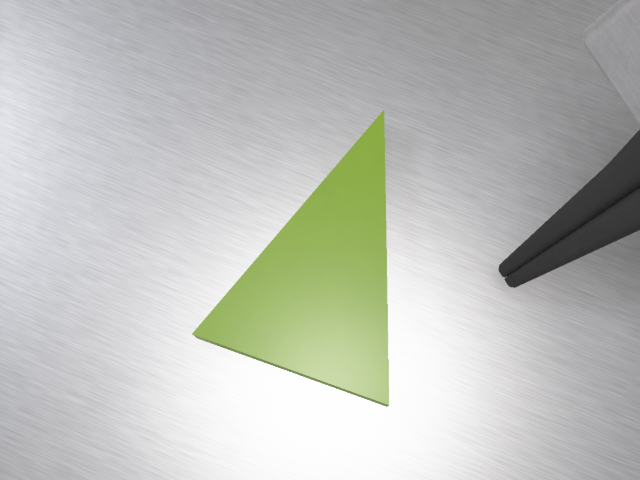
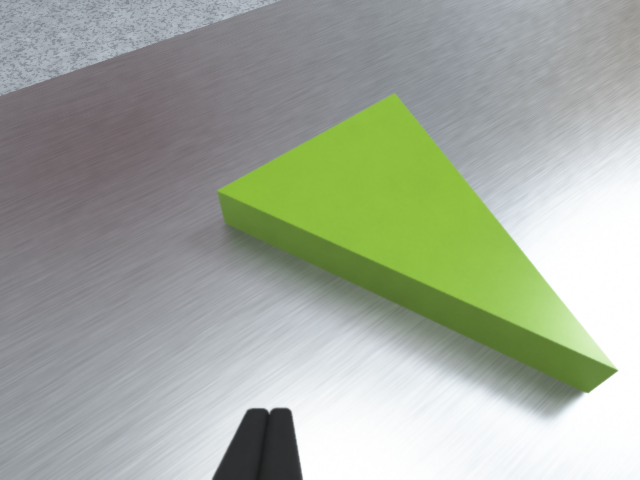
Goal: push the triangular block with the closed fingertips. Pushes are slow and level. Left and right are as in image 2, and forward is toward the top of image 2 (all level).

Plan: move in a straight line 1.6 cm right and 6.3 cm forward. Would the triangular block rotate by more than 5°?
Yes

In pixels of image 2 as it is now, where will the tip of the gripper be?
[335, 213]
